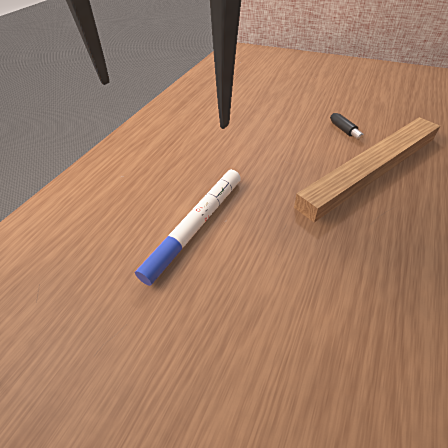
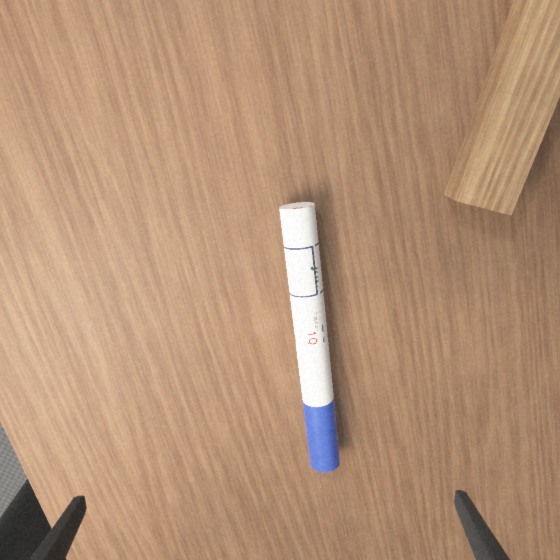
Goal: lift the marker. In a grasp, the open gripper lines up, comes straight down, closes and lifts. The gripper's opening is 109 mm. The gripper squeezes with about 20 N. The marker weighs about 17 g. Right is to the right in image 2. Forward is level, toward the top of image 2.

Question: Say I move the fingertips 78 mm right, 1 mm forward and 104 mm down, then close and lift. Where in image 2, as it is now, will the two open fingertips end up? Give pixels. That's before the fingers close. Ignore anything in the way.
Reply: (321, 343) and (543, 339)

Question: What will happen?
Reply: A finger hits the marker on the way in.
